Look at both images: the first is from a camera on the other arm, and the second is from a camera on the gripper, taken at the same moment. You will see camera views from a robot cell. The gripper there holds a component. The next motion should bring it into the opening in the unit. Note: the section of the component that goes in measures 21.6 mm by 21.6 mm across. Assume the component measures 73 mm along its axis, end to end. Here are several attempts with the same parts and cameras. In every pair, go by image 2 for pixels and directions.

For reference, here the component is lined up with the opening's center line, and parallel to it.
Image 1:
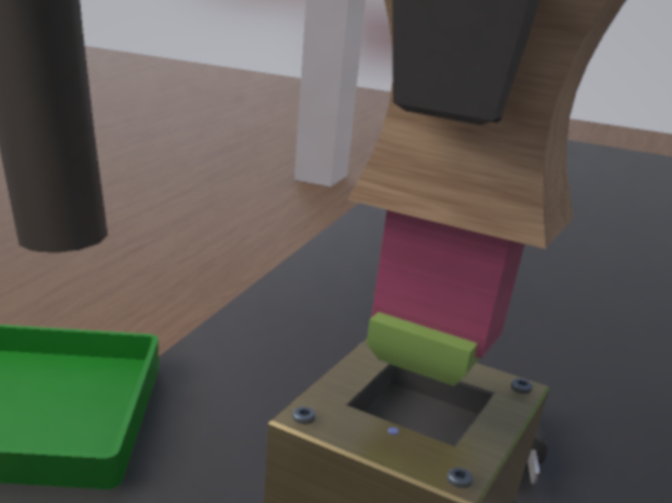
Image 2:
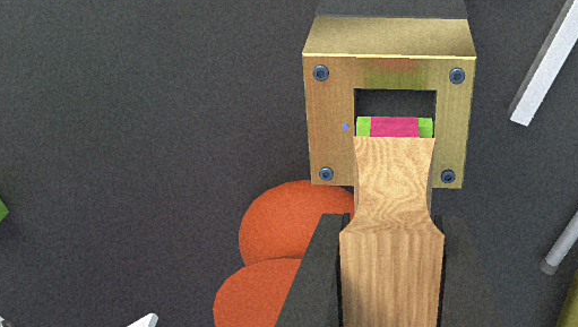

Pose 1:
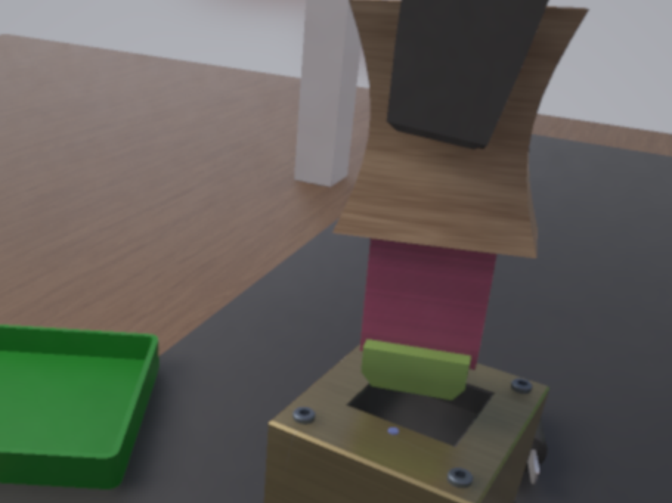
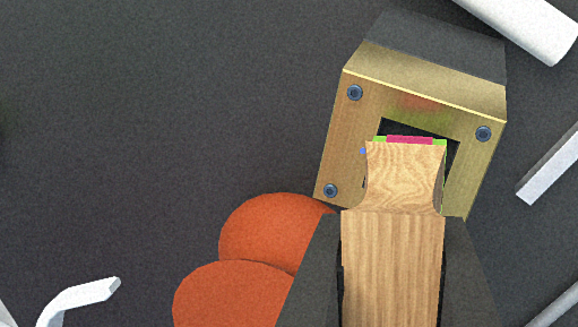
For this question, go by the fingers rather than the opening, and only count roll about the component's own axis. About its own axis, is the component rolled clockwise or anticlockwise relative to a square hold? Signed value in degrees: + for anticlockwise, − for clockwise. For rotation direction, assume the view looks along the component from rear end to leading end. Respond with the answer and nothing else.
-1
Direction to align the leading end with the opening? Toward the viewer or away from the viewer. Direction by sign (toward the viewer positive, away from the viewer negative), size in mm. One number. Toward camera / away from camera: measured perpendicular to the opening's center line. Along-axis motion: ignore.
-2.2
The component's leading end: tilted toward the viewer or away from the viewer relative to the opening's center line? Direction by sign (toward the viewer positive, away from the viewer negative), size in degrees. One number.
-3
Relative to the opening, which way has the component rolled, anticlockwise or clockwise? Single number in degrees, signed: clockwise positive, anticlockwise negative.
-14
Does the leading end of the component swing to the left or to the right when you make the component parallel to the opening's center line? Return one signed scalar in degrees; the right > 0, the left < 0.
3
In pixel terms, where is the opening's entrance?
(409, 165)
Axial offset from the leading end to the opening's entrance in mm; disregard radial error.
5.4 mm

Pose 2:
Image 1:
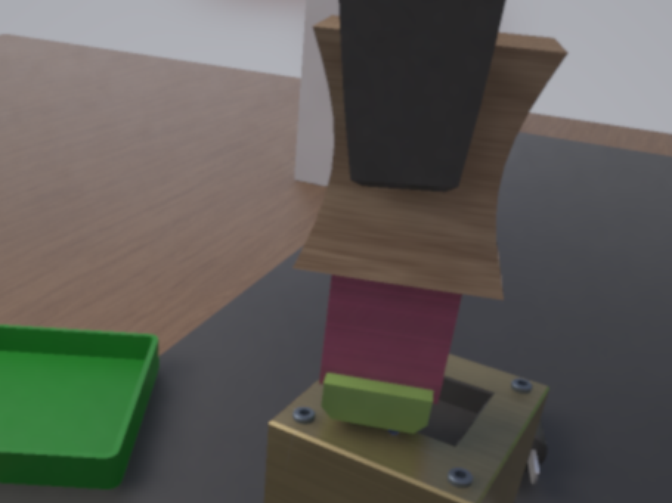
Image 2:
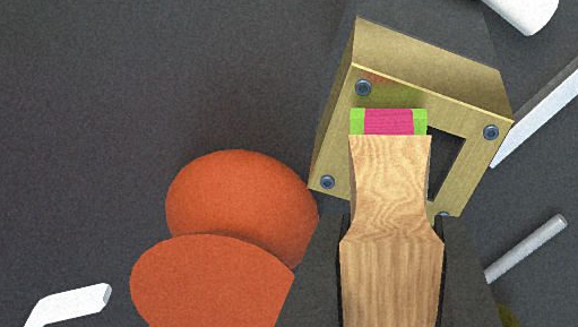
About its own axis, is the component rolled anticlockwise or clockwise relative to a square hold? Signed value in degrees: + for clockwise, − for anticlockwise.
0
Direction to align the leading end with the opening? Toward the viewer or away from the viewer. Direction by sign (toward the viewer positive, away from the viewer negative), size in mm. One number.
-10.3
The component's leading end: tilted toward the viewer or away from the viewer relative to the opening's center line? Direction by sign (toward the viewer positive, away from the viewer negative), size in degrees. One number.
1
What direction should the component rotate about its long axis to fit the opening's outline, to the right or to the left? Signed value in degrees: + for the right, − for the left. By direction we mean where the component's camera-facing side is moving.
20
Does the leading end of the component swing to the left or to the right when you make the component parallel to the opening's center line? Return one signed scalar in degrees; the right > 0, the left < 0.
0
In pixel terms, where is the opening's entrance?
(412, 159)
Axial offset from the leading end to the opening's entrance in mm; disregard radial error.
1.7 mm

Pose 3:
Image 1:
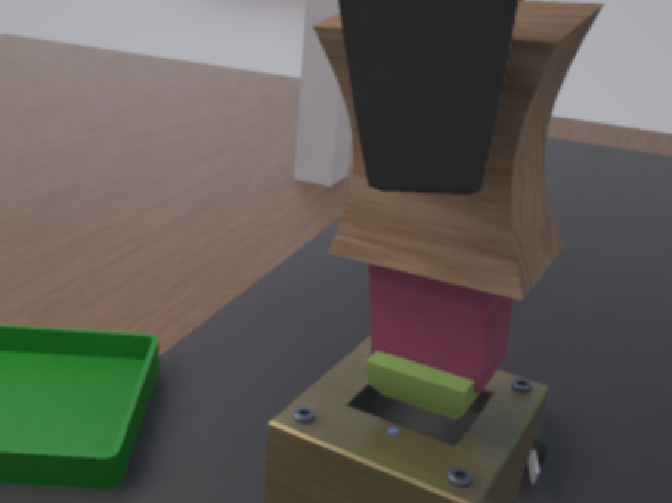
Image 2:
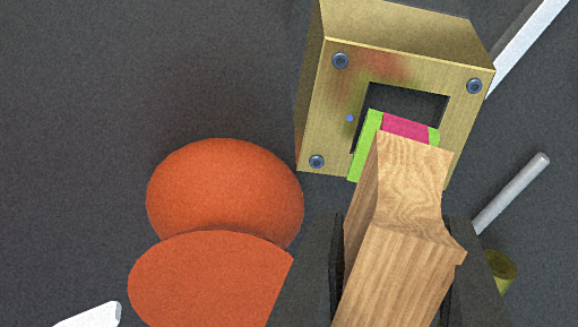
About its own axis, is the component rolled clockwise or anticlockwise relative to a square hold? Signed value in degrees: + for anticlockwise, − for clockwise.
-17
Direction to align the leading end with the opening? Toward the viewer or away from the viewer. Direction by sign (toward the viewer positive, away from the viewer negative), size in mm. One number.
1.7
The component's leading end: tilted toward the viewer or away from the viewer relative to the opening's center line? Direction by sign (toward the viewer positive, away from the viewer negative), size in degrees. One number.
-9
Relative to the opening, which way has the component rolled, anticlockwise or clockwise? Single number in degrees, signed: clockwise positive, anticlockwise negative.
3
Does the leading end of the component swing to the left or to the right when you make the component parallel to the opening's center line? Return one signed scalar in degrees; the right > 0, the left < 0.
-7
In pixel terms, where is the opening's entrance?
(398, 125)
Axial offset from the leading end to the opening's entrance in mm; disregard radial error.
6.2 mm
